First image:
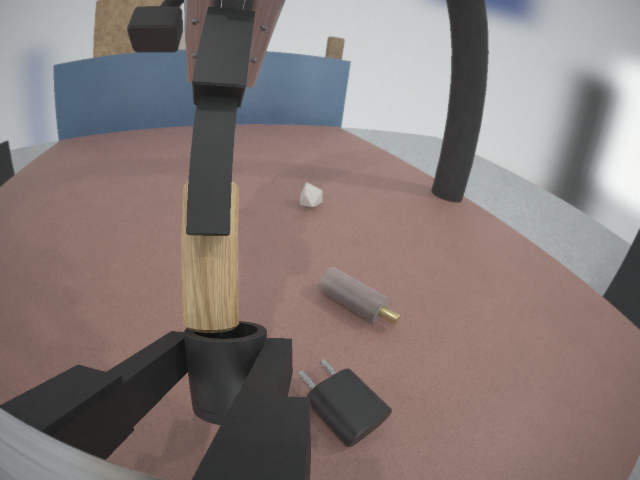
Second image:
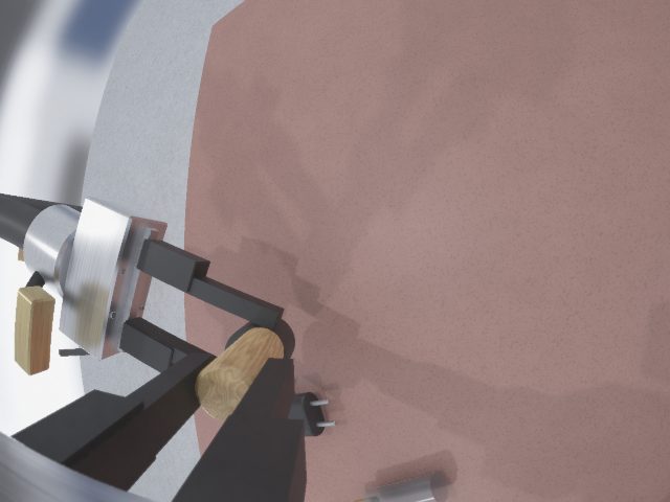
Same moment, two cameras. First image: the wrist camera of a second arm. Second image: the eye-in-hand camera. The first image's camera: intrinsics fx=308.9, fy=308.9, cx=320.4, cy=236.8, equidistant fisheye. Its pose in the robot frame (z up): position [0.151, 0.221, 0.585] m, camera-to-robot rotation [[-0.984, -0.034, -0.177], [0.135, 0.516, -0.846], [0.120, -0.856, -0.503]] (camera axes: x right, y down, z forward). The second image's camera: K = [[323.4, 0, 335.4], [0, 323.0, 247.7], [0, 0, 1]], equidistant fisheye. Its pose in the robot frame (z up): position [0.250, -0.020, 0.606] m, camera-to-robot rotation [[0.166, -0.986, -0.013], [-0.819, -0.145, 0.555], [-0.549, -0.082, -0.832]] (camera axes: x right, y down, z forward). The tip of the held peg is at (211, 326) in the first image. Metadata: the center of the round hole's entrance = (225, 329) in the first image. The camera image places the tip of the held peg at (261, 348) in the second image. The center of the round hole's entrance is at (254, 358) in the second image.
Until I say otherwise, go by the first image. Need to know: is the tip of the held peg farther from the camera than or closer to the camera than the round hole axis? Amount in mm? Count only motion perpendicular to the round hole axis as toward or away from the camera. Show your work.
The first image: tip at (211, 326), round hole at (225, 329)
The second image: tip at (261, 348), round hole at (254, 358)
Let g be the gap along the axis, d the offset away from the first image's camera, and s the offset to the right in the first image
s ≈ -6.8 mm
In the first image it looks 1.6 mm out along the axis: 0.97 g + 0.25 d + 0.01 s = 1.6
In the second image it looks -0.2 mm across the axis (right is positive): 0.8 d + 0.61 s = -0.2
Solving: g = 0.4 mm, d = 4.9 mm
=> 4.9 mm farther
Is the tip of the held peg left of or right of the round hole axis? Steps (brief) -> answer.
Tip at (211, 326), round hole at (225, 329)
Gap along the axis ≈ 0.4 mm
Pushed straight in, it lands at (211, 327)
Its miss has a component of 13.5 px left
Scale that way ≈ 1.98 px/mm
Offset = 13.5 / 1.98 = 6.8 mm
=> left
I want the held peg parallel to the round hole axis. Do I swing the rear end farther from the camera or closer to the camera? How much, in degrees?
0°
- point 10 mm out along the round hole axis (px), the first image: (224, 309)
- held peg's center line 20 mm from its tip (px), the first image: (210, 287)
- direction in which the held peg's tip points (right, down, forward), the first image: [0.00, 1.00, -0.04]
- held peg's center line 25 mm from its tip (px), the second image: (251, 361)
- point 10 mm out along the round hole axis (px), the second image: (250, 363)
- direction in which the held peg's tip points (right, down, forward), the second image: [0.00, 0.01, 1.00]
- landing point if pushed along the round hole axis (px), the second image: (262, 348)
